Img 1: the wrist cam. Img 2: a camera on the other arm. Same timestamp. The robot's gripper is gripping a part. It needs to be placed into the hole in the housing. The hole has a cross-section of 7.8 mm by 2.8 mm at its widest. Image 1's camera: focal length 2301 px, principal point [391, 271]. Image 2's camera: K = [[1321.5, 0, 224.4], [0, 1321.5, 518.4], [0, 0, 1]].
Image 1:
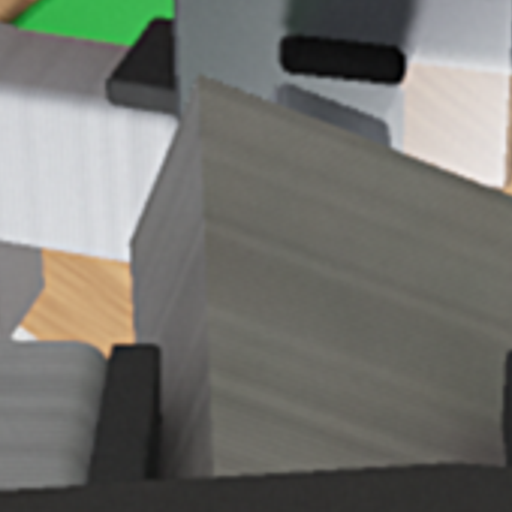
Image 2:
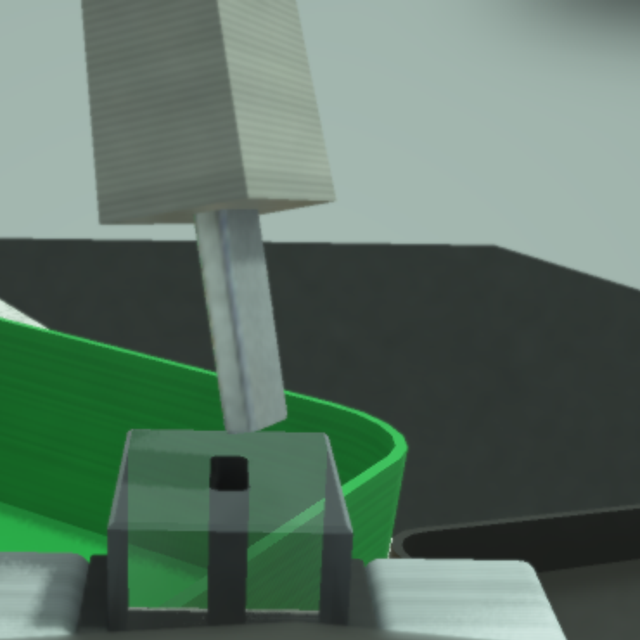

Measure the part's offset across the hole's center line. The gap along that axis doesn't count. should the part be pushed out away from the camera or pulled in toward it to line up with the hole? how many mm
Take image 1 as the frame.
pulled in toward the camera, 1.9 mm

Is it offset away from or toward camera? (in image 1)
Away

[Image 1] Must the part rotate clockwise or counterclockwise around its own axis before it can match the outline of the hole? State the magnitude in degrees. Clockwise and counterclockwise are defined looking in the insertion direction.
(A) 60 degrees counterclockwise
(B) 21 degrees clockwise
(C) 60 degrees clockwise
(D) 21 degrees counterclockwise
D

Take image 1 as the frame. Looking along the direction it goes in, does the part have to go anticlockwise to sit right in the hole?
Yes

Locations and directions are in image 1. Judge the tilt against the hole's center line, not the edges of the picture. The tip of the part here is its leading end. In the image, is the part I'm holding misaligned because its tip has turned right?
No

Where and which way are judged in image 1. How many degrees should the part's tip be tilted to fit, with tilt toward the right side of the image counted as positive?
8°

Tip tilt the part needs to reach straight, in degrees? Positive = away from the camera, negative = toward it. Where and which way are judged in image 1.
-13°
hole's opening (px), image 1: [342, 60]
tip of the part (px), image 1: [328, 118]
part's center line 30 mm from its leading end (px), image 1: [330, 350]
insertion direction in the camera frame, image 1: [0.18, -0.56, 0.81]
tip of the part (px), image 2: [257, 425]
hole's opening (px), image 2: [229, 472]
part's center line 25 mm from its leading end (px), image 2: [205, 65]
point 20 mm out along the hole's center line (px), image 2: [236, 191]
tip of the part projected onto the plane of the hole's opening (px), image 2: [256, 473]
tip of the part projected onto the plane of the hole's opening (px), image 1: [340, 87]

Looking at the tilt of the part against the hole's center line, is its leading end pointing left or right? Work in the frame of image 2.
right
